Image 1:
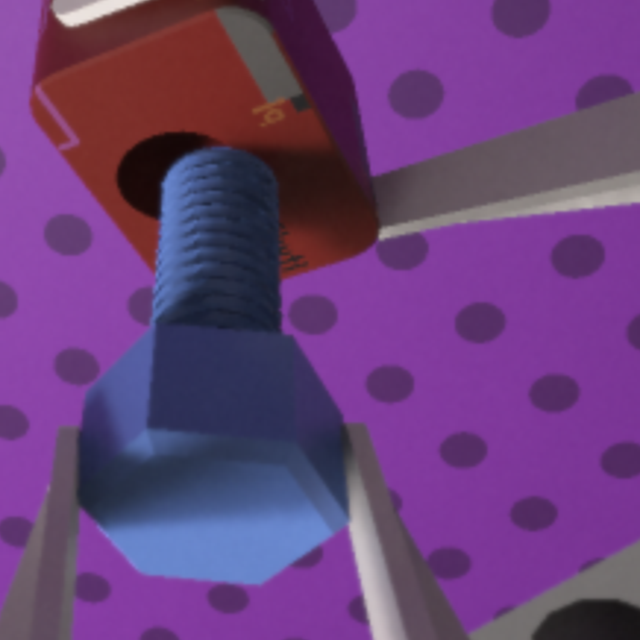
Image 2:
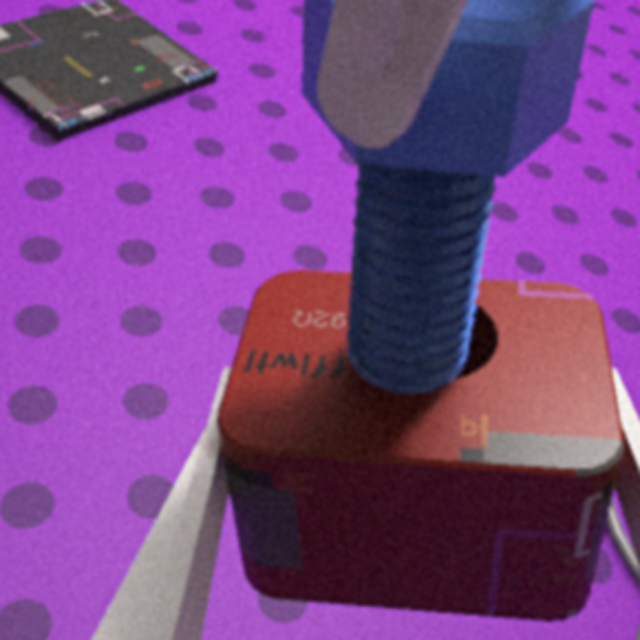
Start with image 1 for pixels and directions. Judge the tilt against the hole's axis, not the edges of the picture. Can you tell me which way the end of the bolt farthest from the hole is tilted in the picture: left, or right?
Left
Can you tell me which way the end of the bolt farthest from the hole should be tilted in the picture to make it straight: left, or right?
Right
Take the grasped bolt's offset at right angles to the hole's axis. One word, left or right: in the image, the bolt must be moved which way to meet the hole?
left
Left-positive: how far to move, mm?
5.4 mm
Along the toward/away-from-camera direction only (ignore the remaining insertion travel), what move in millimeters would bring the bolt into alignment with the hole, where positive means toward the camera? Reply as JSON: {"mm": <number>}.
{"mm": 1.4}
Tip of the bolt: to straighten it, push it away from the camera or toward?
Toward
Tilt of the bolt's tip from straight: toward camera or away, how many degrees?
Away, 4°
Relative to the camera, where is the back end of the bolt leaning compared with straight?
Toward the camera
